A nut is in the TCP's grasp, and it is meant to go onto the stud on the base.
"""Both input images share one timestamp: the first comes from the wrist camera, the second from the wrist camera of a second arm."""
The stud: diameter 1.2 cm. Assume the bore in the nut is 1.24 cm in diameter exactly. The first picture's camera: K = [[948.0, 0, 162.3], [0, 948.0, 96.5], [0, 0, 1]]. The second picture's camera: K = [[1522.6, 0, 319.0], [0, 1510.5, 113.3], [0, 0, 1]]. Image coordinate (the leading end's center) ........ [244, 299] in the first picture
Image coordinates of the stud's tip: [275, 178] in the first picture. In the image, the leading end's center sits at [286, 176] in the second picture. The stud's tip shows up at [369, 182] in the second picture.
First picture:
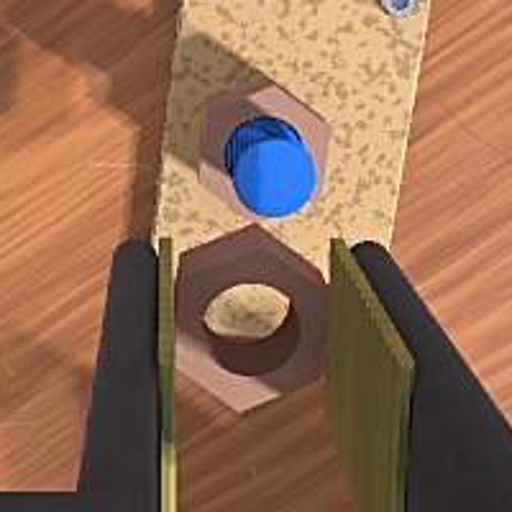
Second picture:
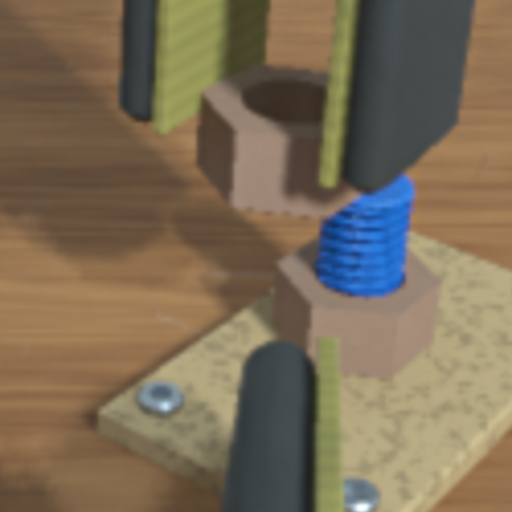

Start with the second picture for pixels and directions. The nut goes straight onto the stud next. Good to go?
No. Move the nut 10.4 mm right and 12.1 mm farther from the camera. Then push it straight on.
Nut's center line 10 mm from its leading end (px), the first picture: [250, 330]
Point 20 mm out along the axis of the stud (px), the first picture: [294, 222]
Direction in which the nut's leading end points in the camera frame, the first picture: [0.00, -0.17, 0.98]
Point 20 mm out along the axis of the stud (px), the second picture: [386, 41]
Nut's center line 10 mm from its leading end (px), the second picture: [292, 102]
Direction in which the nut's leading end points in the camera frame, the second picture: [-0.09, 0.90, 0.43]
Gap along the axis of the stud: 6.0 mm
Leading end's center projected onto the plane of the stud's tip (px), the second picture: [282, 219]
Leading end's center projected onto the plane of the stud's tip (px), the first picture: [240, 283]
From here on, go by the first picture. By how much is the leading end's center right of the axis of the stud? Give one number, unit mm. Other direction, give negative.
-9.0
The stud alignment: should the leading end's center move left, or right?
Right
